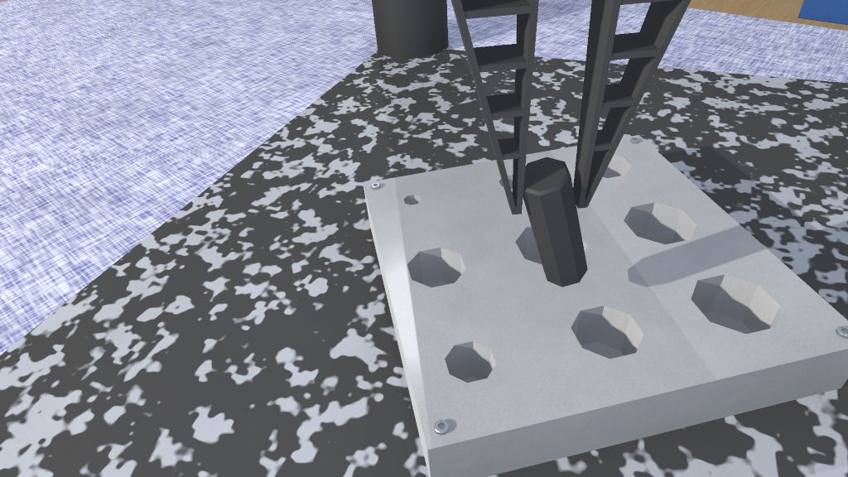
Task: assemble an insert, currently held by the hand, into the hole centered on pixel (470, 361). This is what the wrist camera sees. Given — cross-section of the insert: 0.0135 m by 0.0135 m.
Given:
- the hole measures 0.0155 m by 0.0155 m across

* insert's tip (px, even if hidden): (565,270)
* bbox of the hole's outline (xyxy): [445, 341, 495, 382]
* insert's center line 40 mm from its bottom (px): (546,188)
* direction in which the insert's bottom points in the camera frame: [0.32, 0.61, 0.72]
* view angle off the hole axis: 38°
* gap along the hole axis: 17.4 mm
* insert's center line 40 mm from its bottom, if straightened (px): (578,167)
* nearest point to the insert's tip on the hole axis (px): (469,325)
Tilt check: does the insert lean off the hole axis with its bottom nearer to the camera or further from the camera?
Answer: further
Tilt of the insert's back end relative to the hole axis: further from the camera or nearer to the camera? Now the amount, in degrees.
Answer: nearer, 13°
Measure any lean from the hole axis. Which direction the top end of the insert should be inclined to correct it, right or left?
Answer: It should be inclined to the right.
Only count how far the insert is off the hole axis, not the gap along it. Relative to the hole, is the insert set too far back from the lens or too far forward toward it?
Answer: Too far back from the lens, 27.9 mm.
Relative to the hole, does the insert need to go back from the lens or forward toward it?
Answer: Forward toward the lens, 27.9 mm.
